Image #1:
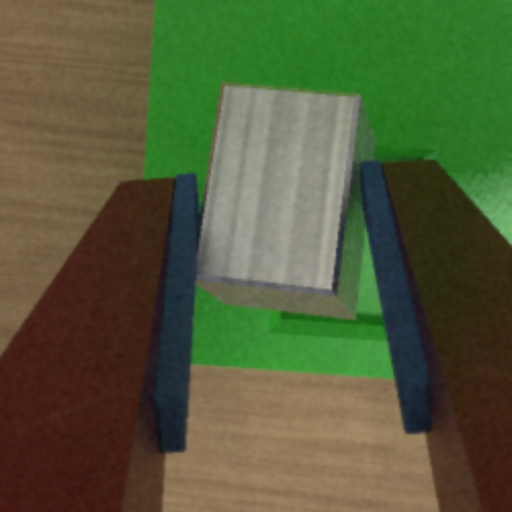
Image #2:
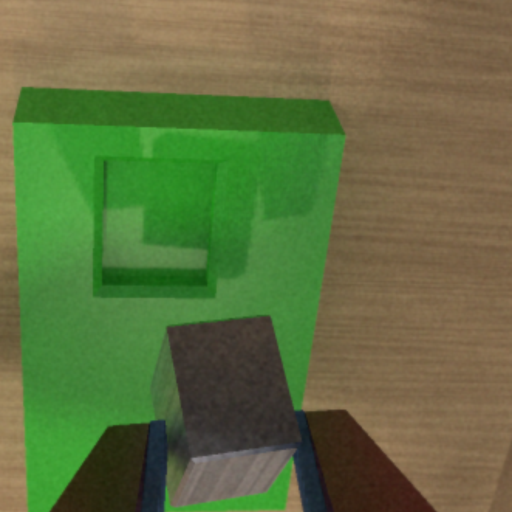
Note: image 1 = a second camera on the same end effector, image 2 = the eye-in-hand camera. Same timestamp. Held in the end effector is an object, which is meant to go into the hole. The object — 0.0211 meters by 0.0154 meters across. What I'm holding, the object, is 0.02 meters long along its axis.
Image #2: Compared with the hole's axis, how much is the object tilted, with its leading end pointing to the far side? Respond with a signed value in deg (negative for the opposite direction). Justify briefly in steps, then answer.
If it were straight, the object would be seen about 39° from end-on
It's seen about 67° from end-on
Its rear end leans 67 - 39 = 28° to the far side, so its leading end points to the near side
Final answer: -28
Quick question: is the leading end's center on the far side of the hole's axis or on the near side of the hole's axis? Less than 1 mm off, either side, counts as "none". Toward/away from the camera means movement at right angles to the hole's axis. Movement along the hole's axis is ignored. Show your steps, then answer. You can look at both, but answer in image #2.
Image #2: leading end at (206, 349), hole at (158, 231)
Image #1: leading end at (302, 221), hole at (352, 241)
Let g be the gap along the axis, d the offset away from image #2's camera, and s the offset to the right in image #2
s ≈ 5.9 mm
In image #2 it looks 18.4 mm out along the axis: 0.52 g + 0.86 d - 0.03 s = 18.4
In image #1 it looks -2.8 mm out along the axis: 0.3 g - 0.95 d - 0.01 s = -2.8
Solving: g = 20.3 mm, d = 9.3 mm
Final answer: far side
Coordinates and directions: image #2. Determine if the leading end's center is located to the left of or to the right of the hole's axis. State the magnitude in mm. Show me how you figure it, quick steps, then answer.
Leading end at (206, 349), hole at (158, 231)
Gap along the axis ≈ 20.4 mm
Pushed straight in, it lands at (197, 274)
Its miss has a component of 35.1 px right
Scale that way ≈ 5.96 px/mm
Offset = 35.1 / 5.96 = 5.9 mm
Final answer: right, 5.9 mm
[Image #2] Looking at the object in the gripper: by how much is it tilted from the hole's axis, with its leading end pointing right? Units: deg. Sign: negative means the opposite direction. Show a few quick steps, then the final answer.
Leading end at (206, 349)
20 mm back along its center line: (233, 478)
If it were straight, that would be at (218, 443)
The difference has a component of 13.6 px right
At about 7.28 px/mm, that's 13.6 / 7.28 = 1.9 mm
Its rear end leans asin(1.9 / 20) = 5° that way, so its leading end points left
Final answer: -5
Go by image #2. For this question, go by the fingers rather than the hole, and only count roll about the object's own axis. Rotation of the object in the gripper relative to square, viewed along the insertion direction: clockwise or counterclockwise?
Clockwise
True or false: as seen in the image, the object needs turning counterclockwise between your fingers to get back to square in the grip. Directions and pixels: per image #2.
True
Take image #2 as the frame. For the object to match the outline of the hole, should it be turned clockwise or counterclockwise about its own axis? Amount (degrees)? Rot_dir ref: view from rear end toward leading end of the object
counterclockwise, 1°
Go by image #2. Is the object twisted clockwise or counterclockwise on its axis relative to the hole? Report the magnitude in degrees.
clockwise, 1°
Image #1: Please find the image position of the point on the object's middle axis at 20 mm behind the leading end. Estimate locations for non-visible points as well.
(276, 183)
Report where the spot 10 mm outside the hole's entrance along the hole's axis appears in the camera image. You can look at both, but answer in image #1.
(354, 266)
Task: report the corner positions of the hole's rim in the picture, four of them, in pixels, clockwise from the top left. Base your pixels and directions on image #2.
(103, 164), (218, 168), (207, 291), (101, 290)
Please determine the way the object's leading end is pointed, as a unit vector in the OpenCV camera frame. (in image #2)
[-0.21, -0.84, 0.50]
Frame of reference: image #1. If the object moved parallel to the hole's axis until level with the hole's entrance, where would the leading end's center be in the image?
(305, 176)
